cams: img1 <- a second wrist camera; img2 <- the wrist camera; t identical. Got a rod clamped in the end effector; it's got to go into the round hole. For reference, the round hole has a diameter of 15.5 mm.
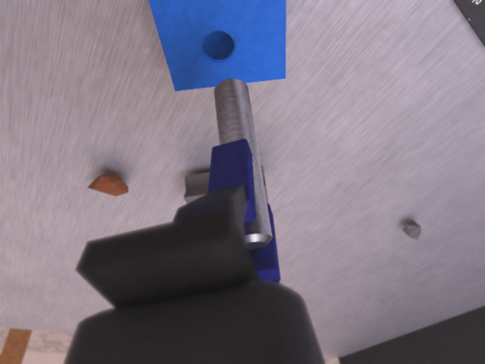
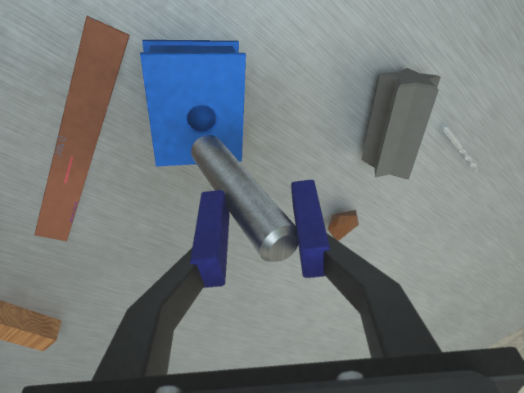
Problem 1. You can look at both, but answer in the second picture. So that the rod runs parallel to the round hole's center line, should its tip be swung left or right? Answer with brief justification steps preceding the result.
Tip at (205,148)
50 mm back along its center line: (255,212)
If it were straight, that would be at (218,223)
The difference has a component of 38.6 px right
At about 2.92 px/mm, that's 38.6 / 2.92 = 13.2 mm
Its rear end leans asin(13.2 / 50) = 15° that way, so its tip points left
Answer: Right

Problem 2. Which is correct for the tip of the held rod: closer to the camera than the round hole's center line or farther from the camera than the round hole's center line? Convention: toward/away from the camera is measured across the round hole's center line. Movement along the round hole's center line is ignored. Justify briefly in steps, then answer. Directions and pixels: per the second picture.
The second picture: tip at (205,148), round hole at (201,119)
The first picture: tip at (230,87), round hole at (219,47)
Let g be the gap along the axis, d the offset away from the second picture's camera, and s the offset to the right in the second picture
s ≈ -0.7 mm
In the second picture it looks 12.4 mm out along the axis: 0.44 g + 0.9 d = 12.4
In the first picture it looks 4.4 mm across the axis (right is positive): -0.97 d + 0.24 s = 4.4
Solving: g = 37.8 mm, d = -4.7 mm
Answer: Closer

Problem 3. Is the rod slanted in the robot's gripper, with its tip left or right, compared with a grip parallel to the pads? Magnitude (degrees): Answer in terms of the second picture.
26° left
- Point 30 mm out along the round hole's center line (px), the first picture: (220,81)
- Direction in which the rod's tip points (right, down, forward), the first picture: [-0.12, -0.90, 0.42]
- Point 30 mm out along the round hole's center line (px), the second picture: (207,148)
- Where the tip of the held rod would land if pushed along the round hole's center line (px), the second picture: (199,111)
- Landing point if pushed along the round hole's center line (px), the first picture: (227,43)

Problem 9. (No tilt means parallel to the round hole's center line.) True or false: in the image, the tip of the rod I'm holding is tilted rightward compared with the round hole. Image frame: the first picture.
False

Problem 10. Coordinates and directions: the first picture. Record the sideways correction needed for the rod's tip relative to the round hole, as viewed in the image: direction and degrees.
Right, 4°
